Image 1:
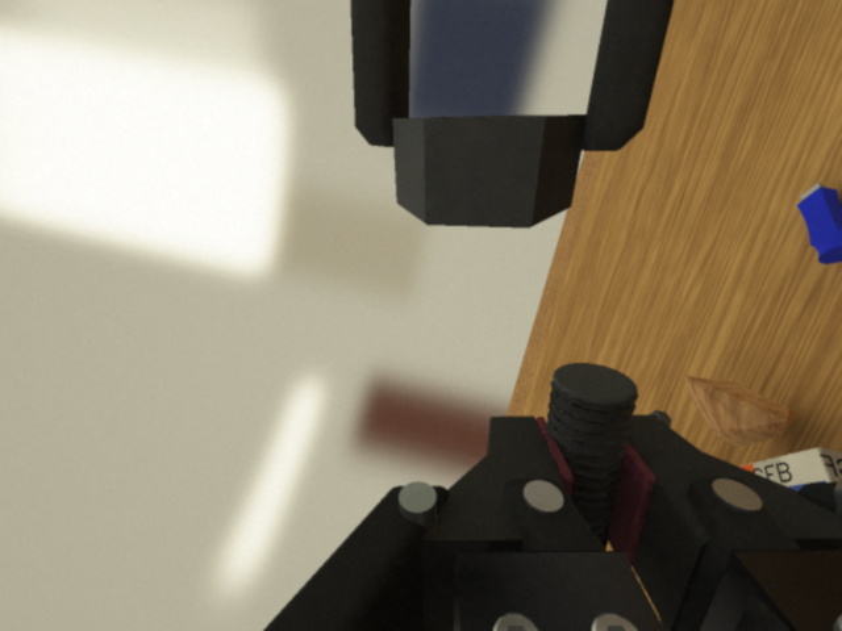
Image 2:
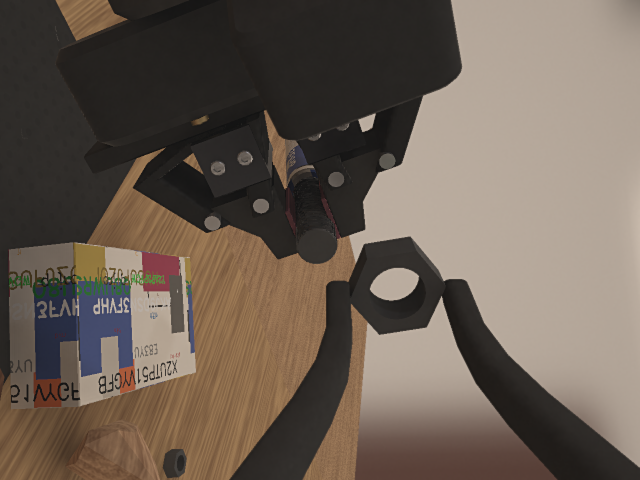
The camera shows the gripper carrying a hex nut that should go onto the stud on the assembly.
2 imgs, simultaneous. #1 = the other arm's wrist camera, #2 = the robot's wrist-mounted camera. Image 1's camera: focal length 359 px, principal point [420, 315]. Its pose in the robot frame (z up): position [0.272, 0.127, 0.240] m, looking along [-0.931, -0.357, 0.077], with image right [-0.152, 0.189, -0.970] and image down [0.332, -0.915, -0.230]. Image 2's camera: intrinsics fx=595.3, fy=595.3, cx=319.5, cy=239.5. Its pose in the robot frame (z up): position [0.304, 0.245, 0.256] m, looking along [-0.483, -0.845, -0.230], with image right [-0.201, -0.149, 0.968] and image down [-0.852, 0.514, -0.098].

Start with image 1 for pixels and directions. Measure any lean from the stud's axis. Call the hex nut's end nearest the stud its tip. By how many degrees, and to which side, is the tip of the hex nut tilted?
3° to the left

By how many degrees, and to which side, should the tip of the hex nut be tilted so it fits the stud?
3° to the right

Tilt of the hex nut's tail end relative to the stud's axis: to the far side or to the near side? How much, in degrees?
Near side, 9°

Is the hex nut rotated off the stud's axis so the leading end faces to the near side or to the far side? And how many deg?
Far side, 9°
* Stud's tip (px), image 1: [593, 379]
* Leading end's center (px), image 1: [480, 206]
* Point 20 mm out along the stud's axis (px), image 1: [614, 244]
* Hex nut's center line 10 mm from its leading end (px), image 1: [485, 118]
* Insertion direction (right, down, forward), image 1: [0.02, 0.94, 0.33]
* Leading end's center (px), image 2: [392, 276]
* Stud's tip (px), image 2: [317, 247]
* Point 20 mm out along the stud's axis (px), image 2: [321, 286]
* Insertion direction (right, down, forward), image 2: [-0.06, -0.48, 0.87]
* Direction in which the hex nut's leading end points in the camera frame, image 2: [0.00, -0.33, 0.94]
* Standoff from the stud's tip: 0.025 m
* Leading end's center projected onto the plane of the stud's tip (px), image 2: [377, 228]
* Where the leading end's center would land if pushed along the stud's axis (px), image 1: [475, 379]

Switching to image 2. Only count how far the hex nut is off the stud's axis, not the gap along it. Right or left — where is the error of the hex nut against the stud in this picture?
Right

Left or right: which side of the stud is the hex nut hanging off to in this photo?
right
